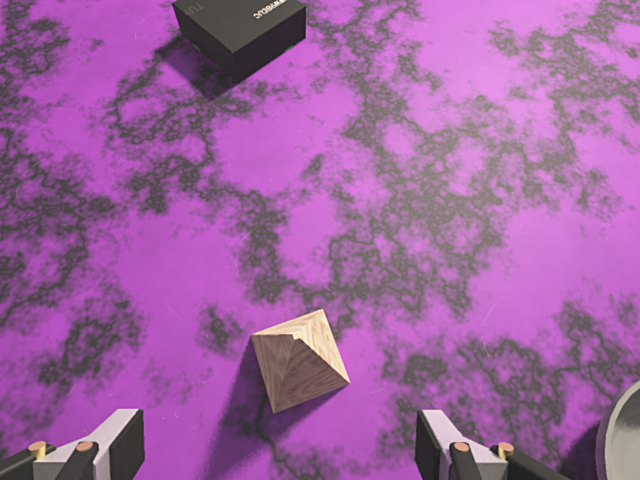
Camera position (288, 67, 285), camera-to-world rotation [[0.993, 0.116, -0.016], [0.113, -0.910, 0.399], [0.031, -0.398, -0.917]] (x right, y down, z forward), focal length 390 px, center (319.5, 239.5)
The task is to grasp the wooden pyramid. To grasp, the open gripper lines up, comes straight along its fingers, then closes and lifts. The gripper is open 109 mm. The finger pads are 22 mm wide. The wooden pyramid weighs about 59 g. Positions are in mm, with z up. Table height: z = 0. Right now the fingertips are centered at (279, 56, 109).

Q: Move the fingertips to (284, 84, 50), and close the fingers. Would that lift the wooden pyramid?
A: Yes

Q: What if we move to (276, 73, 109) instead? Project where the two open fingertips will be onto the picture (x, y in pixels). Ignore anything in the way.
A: (149, 389) and (409, 390)

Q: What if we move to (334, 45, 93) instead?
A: (278, 476) and (531, 475)
